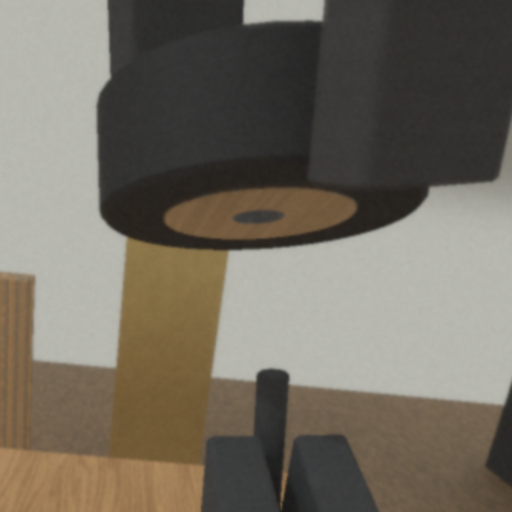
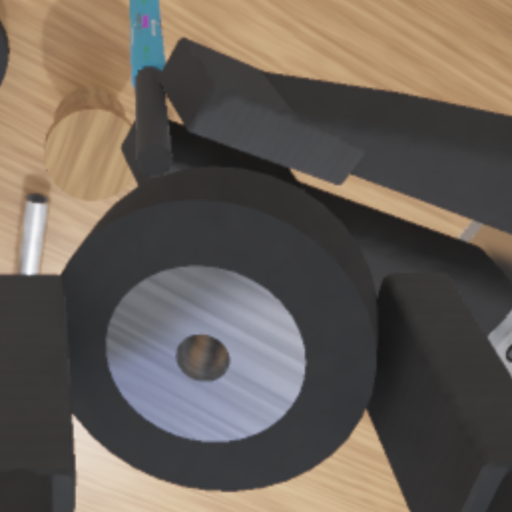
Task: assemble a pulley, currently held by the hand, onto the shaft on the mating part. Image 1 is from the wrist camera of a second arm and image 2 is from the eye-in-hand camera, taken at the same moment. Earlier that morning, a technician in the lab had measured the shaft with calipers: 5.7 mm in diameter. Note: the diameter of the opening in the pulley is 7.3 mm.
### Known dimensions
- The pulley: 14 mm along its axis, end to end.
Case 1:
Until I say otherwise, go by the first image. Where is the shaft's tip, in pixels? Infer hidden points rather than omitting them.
(273, 371)
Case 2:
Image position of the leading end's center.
(258, 217)
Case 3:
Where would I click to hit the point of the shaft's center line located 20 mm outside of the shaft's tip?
(280, 248)
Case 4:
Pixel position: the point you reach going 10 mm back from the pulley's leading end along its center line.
(258, 140)
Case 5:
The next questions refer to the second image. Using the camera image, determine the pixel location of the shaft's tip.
(154, 161)
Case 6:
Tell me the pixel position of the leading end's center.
(219, 311)
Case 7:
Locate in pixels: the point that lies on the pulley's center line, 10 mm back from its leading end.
(207, 344)
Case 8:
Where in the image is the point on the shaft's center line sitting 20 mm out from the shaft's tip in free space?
(158, 223)
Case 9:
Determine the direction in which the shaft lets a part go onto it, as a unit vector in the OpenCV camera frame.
[0.03, -0.61, 0.79]
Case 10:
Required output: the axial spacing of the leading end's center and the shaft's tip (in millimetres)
25
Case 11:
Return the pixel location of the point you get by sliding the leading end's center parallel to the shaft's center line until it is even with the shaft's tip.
(206, 225)
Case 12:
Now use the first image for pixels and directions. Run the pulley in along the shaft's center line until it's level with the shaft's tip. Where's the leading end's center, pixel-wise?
(250, 394)
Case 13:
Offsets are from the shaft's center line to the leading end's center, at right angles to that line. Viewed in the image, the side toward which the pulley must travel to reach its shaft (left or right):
Right
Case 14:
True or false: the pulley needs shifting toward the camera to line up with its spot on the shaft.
False
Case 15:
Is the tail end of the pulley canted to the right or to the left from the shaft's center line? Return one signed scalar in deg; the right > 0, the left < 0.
-3
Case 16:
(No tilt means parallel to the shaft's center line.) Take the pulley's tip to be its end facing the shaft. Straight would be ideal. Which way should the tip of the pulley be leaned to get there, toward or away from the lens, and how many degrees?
Away from the lens, 16°
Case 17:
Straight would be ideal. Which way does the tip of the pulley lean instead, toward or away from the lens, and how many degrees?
Toward the lens, 16°
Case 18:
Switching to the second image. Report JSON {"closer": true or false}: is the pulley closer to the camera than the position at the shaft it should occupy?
{"closer": false}
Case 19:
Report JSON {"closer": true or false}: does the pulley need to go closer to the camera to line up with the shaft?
{"closer": true}
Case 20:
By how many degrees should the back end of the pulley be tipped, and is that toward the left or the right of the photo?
13°, toward the right.
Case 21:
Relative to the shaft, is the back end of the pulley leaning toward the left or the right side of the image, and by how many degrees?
Toward the left side, 13 degrees
